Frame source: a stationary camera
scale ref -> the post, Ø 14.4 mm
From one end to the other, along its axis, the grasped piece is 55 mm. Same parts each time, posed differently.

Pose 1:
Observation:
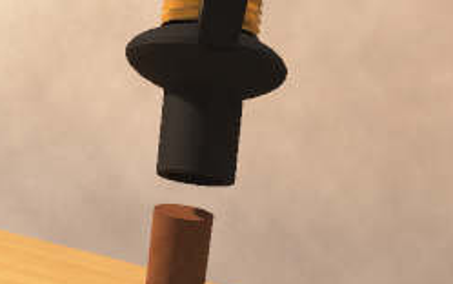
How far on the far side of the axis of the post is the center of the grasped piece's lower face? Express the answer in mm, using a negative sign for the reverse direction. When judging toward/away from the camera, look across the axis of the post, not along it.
0.1
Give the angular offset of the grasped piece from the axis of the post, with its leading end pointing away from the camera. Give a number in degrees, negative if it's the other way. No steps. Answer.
-20
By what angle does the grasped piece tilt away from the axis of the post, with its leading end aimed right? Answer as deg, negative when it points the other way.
1
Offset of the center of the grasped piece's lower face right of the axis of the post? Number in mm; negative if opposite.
1.8

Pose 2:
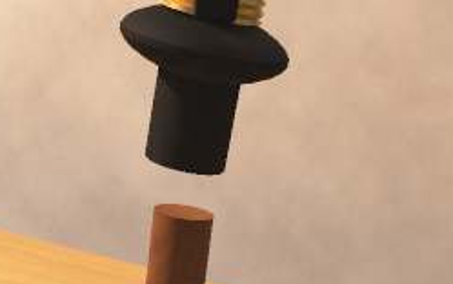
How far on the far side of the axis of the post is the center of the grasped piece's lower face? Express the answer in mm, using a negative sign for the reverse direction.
-4.6
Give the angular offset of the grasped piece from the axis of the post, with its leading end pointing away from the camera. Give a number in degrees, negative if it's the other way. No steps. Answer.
1
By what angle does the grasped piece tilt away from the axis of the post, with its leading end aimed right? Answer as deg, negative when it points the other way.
-3
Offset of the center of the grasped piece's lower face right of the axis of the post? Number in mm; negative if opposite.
-1.1
